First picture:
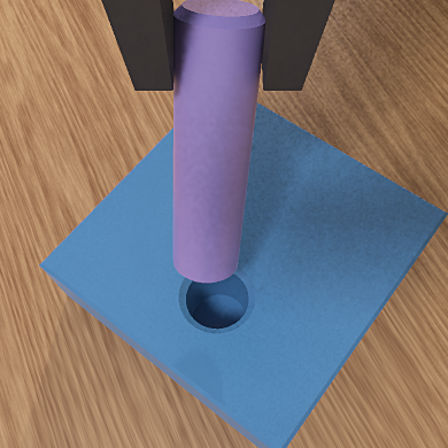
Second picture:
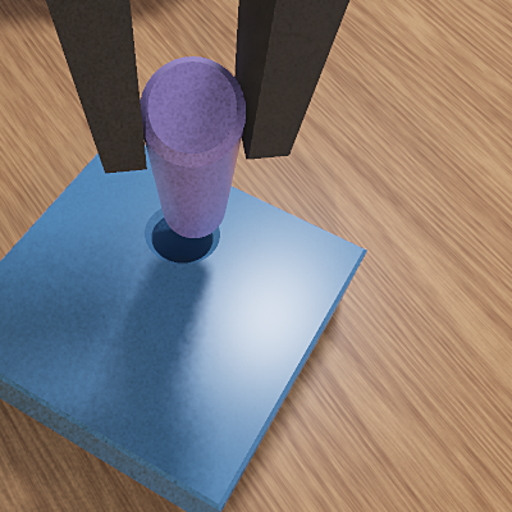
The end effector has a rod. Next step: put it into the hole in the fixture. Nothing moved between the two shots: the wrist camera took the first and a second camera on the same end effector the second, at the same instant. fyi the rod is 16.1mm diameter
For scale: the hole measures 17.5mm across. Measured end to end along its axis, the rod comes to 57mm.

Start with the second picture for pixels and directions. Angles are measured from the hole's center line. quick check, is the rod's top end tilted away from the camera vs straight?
no

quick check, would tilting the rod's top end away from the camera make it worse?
no

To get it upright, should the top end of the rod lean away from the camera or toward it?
away

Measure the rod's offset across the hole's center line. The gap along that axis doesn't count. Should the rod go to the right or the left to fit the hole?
It should go to the left.

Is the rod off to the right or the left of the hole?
It's off to the right.

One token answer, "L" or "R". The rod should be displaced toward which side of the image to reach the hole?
L

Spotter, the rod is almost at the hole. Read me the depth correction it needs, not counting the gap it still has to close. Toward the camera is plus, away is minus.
-3 mm
